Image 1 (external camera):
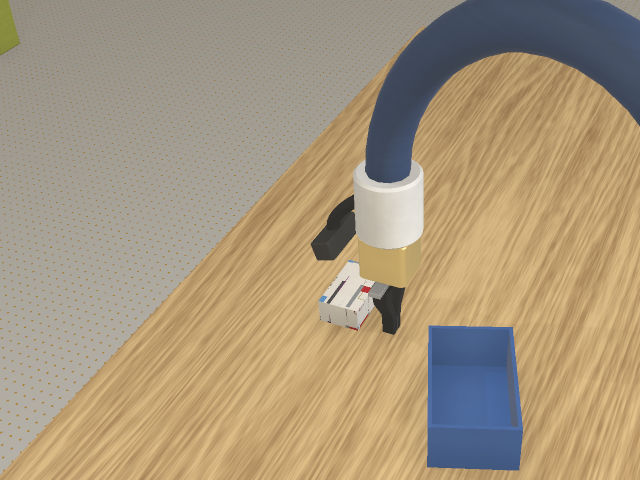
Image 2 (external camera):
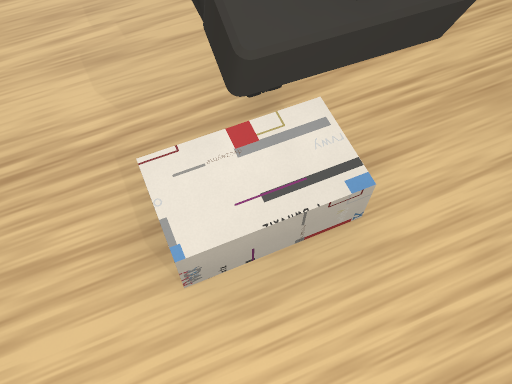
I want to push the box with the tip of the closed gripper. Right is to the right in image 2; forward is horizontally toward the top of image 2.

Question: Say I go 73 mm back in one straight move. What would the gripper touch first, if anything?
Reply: The box
